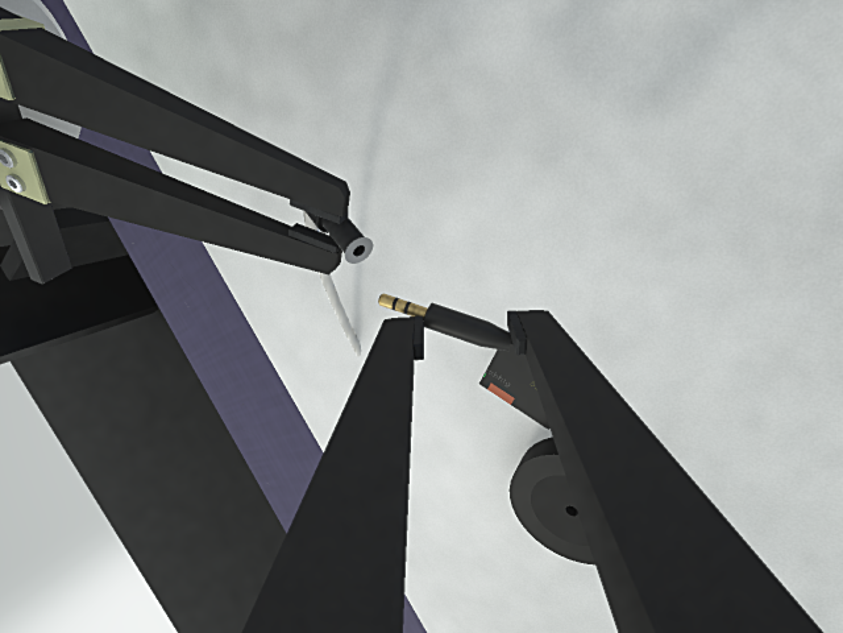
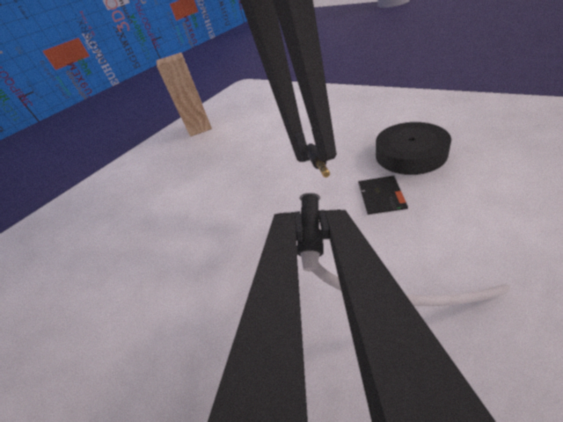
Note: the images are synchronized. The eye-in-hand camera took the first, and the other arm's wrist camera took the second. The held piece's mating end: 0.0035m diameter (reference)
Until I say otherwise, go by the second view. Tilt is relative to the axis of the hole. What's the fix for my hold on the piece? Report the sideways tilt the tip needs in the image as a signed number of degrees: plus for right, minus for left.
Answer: -11.6°

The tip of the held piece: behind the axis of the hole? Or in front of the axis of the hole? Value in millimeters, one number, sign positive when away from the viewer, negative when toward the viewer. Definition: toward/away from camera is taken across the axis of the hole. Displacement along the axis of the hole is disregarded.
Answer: +1

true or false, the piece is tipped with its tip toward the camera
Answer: true

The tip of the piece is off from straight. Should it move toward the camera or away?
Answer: away
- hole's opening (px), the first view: (359, 250)
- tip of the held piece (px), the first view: (380, 298)
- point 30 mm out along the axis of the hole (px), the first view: (421, 326)
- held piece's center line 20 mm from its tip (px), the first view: (449, 322)
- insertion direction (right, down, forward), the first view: [-0.57, -0.68, 0.47]
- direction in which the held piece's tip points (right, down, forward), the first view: [-0.93, -0.32, 0.20]
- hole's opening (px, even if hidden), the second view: (309, 198)
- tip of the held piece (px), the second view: (326, 174)
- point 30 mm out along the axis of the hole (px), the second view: (309, 140)
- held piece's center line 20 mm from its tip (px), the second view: (316, 158)
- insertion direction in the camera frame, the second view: [-0.03, 0.90, -0.44]
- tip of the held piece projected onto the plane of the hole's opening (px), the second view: (327, 199)
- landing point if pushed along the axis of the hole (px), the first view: (357, 270)
